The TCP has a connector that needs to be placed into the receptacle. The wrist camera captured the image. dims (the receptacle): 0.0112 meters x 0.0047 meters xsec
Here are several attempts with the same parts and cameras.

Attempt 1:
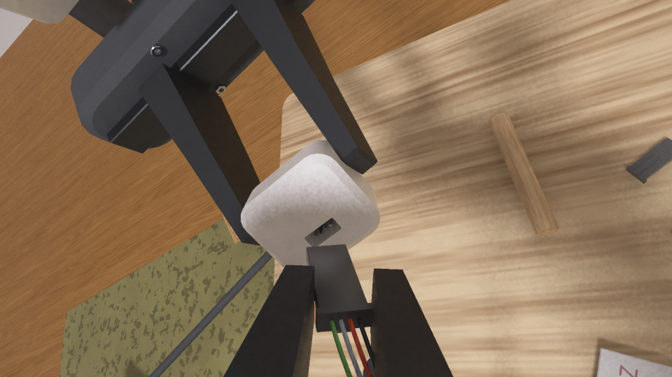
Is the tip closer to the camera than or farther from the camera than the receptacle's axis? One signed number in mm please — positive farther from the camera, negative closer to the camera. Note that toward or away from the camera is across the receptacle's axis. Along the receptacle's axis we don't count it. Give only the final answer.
-1
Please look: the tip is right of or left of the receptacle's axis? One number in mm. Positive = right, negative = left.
1
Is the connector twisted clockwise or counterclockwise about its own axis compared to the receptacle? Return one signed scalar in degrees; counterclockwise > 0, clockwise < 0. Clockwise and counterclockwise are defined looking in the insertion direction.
-41
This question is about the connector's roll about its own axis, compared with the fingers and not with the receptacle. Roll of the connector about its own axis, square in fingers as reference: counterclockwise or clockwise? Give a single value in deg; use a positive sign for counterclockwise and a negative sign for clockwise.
0
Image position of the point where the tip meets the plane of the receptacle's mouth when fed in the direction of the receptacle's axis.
(327, 231)
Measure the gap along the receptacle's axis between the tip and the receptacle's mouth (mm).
12

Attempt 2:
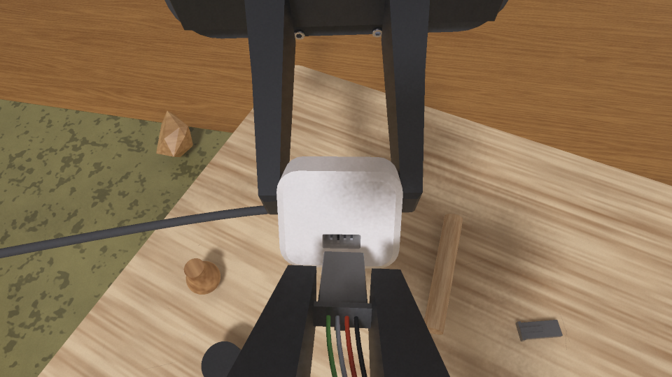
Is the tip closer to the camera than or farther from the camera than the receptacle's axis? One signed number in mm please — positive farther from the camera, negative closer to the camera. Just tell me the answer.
1
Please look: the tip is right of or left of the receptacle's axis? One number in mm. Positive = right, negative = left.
1
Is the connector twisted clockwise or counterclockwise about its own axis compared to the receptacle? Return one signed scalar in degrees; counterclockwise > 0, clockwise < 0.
-1
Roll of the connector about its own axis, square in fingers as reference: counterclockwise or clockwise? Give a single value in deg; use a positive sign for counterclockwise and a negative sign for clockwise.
0
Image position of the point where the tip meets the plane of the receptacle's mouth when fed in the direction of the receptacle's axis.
(344, 245)
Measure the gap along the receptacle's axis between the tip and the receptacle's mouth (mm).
8

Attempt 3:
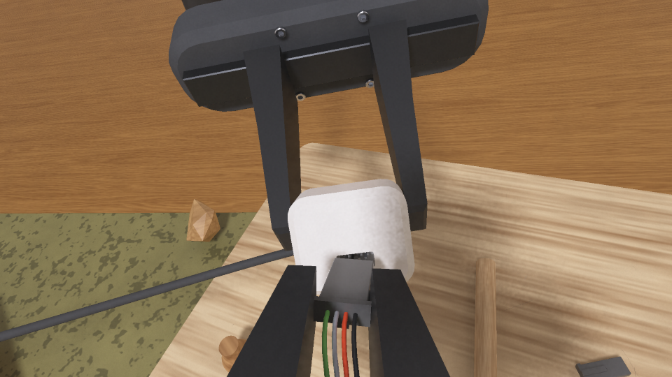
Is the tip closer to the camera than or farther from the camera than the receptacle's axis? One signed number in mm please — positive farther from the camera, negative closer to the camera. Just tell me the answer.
-2
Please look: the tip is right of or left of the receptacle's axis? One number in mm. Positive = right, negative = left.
0
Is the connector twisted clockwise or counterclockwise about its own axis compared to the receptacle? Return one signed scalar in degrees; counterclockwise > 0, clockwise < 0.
-11
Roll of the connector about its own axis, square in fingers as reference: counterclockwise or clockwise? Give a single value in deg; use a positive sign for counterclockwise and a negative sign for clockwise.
0
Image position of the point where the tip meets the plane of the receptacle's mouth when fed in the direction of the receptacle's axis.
(354, 256)
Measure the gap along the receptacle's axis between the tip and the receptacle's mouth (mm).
9

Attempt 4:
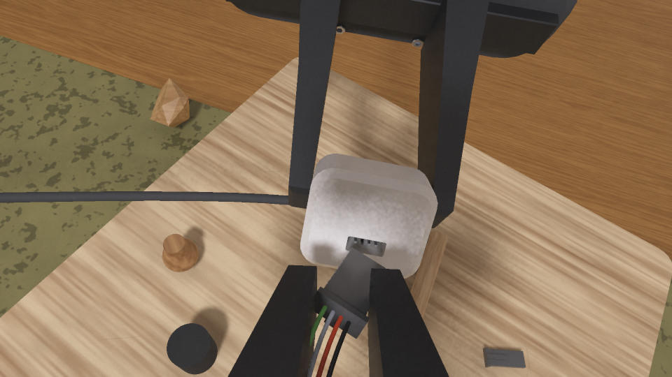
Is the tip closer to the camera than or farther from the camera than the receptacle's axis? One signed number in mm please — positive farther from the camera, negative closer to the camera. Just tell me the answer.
2
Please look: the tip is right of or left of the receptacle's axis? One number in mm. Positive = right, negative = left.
0
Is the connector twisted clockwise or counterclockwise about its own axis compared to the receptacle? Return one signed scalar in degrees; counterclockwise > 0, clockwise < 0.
-15
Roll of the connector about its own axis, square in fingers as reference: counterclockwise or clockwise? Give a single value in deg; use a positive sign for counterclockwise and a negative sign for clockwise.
-26
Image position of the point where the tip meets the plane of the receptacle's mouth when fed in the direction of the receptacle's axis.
(365, 252)
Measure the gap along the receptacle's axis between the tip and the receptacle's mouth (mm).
6

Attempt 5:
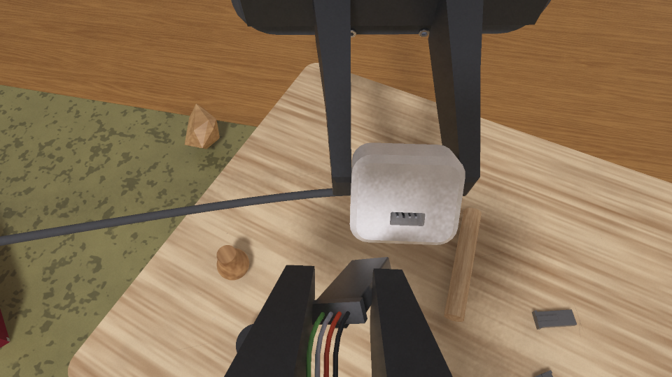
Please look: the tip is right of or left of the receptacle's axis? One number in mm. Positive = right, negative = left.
-13
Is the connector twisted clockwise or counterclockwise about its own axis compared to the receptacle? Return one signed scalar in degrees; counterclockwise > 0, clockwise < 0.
17
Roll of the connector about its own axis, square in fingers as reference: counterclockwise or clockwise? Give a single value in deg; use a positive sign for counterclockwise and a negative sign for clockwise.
16
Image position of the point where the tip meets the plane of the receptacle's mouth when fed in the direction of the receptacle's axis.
(368, 225)
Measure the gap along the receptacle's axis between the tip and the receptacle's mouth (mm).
25

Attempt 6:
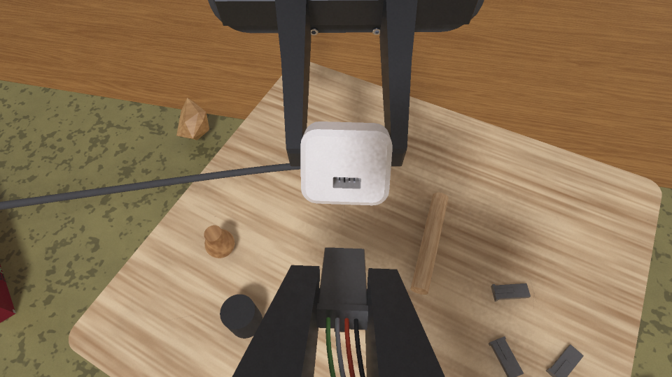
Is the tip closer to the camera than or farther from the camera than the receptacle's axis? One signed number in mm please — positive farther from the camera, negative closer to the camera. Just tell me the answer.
0
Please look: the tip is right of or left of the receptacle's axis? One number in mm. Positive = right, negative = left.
0
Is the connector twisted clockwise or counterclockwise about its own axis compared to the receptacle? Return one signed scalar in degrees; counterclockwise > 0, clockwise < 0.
0
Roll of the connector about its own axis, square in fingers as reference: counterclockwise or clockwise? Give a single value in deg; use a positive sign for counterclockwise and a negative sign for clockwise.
0
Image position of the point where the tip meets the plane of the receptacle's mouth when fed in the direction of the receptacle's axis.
(346, 183)
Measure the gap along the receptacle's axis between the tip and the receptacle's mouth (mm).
56

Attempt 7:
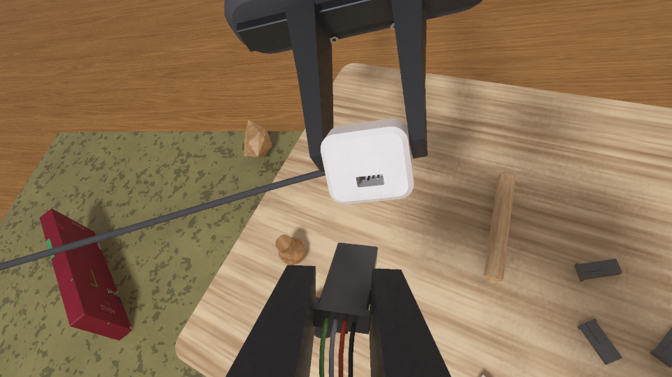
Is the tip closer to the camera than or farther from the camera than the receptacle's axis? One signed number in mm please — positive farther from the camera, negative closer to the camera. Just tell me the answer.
-5
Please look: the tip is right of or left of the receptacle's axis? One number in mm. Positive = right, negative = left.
2
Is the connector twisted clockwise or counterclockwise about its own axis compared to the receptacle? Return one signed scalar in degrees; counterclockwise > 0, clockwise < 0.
-12
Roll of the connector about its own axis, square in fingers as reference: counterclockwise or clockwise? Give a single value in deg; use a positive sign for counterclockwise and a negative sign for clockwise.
1
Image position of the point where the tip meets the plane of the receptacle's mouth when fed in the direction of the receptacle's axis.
(377, 172)
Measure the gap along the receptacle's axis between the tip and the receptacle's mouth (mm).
62

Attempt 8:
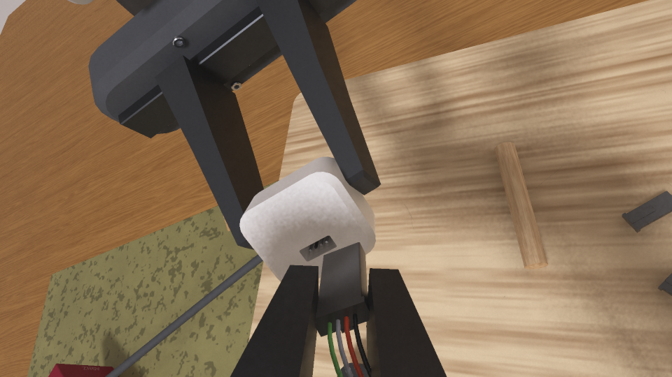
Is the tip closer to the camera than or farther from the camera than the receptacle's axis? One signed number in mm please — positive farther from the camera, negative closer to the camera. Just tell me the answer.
-6
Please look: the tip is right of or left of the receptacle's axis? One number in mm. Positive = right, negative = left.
8
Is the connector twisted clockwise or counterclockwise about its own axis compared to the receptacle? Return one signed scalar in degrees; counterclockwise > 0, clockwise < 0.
-8
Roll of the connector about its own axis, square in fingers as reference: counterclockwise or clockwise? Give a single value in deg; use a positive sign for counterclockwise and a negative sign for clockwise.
26
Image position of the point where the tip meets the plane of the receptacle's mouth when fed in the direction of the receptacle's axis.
(346, 234)
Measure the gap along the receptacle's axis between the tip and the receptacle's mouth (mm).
11
